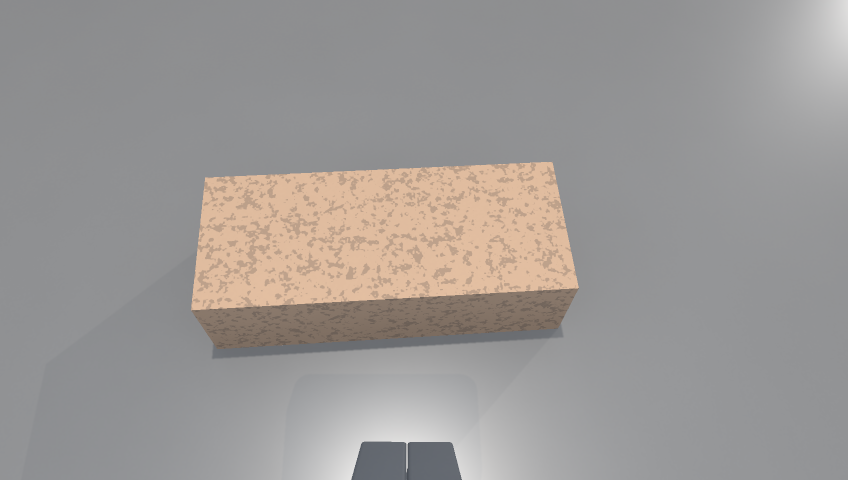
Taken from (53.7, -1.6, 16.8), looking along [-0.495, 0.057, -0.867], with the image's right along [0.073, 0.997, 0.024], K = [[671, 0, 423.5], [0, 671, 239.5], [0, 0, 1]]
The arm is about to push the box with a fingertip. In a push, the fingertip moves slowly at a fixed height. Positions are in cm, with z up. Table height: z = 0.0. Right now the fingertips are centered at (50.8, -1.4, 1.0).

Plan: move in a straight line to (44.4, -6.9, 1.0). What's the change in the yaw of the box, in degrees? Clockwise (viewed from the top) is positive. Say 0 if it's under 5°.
28

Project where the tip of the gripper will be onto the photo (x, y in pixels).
(188, 241)
